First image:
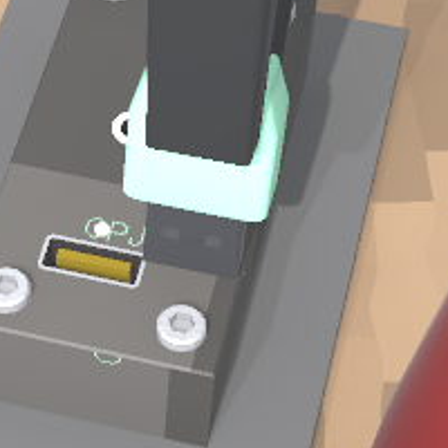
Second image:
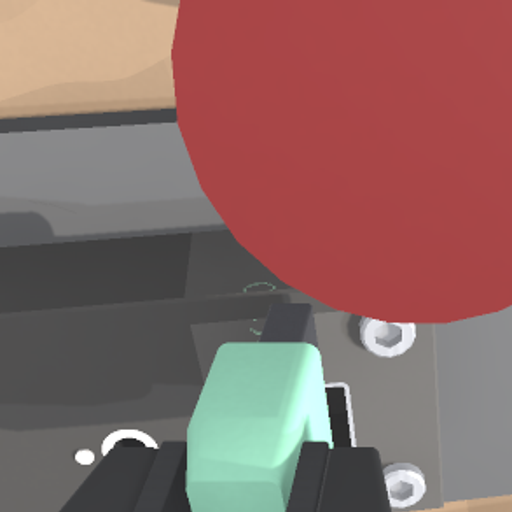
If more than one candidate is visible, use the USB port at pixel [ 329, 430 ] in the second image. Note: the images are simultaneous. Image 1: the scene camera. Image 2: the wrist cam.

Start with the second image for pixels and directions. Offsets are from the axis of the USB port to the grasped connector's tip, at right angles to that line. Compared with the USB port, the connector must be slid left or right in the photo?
Right
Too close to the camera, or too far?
Too close.
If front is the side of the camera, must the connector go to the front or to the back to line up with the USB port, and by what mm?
To the back, 12.3 mm.
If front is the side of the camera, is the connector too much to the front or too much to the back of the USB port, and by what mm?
Too much to the front, 12.3 mm.
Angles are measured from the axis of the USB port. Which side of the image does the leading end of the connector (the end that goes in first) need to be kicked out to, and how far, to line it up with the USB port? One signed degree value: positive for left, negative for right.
10°
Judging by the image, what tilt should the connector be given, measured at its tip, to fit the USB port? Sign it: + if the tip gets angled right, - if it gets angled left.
-10°
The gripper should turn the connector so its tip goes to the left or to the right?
So the tip goes to the left.
